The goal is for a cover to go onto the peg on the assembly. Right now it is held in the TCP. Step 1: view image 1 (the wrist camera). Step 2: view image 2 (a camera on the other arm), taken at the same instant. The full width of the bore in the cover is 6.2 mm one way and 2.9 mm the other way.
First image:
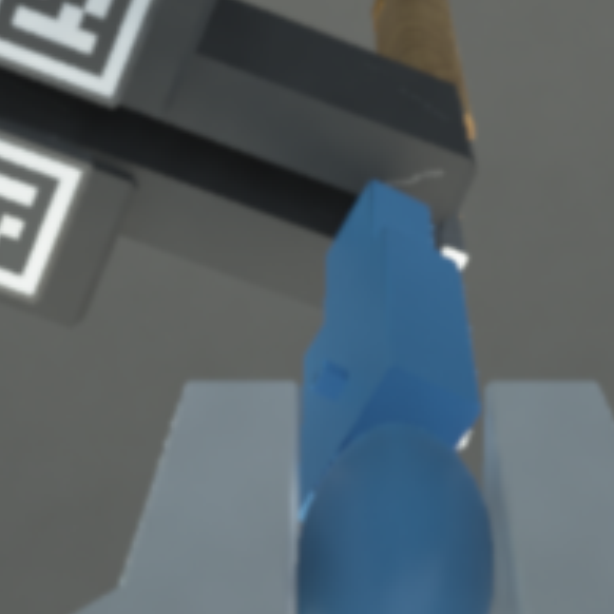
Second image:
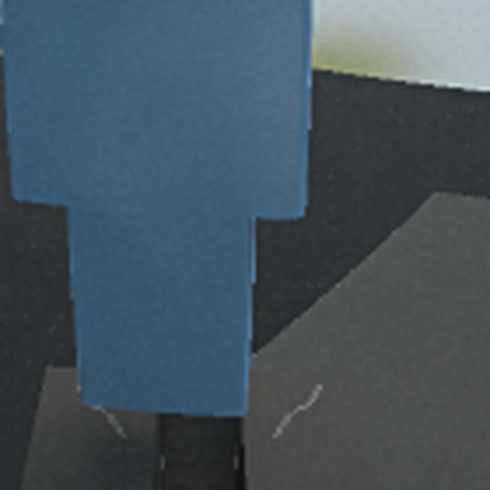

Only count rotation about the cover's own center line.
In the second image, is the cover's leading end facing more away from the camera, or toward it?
away
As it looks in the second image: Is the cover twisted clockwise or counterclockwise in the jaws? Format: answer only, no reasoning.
clockwise
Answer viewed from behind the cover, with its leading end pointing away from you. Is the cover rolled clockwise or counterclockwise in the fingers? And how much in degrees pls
clockwise, 28°
